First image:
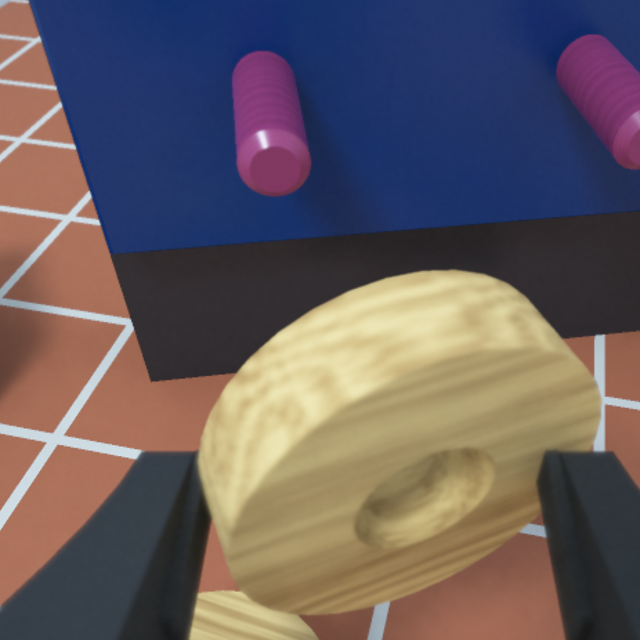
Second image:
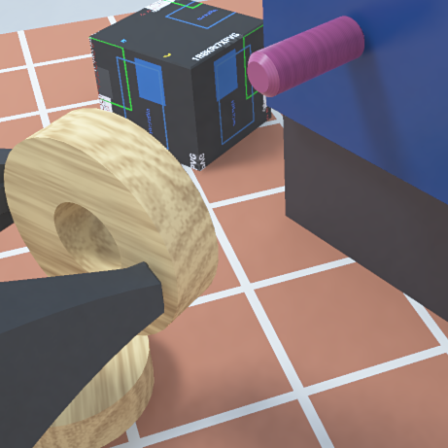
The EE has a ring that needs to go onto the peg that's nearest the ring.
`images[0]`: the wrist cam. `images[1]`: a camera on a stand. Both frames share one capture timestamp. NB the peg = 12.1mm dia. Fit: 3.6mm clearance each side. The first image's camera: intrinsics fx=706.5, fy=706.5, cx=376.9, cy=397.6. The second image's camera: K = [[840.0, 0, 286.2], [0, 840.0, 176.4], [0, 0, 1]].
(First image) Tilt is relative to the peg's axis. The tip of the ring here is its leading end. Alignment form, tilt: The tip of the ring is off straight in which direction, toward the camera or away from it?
The tip is off straight by 2° toward the camera.

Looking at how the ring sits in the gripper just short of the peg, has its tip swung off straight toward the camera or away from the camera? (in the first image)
Its tip has swung 2° toward the camera.

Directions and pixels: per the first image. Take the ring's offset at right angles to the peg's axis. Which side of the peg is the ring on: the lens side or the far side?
the far side

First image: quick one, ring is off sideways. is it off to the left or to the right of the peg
to the right

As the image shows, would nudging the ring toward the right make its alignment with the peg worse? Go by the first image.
Yes

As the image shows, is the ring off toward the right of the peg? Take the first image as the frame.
Yes

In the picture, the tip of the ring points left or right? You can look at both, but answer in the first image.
left
